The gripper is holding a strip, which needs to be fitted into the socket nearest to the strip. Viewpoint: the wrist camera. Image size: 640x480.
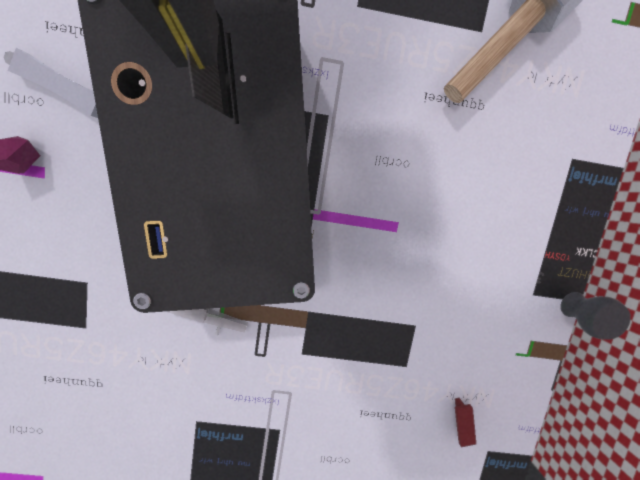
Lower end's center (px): (226, 70)
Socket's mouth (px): (232, 79)
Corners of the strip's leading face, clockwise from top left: (220, 21), (222, 20), (233, 117), (231, 117)
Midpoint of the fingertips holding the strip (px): (200, 49)
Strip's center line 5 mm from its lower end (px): (221, 65)
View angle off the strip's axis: 23°
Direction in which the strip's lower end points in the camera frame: [0.01, -0.23, 0.97]
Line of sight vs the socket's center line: 22°
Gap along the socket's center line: 8 mm
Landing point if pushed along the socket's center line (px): (233, 79)
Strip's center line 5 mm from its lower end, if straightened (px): (222, 64)

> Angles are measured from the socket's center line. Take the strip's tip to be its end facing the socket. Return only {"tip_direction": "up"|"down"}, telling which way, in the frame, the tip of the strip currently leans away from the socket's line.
{"tip_direction": "up"}

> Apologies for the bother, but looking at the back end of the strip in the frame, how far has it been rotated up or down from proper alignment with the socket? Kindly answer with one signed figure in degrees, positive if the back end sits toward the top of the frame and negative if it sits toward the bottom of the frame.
-3°

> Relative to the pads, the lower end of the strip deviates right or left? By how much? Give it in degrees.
0°

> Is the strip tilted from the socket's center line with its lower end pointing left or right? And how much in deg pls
3° right

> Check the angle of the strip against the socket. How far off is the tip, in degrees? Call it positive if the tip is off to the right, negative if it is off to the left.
+3°

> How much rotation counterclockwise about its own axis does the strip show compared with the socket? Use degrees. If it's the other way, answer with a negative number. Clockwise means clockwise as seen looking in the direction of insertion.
0

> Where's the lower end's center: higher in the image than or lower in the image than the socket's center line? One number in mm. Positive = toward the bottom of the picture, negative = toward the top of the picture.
0
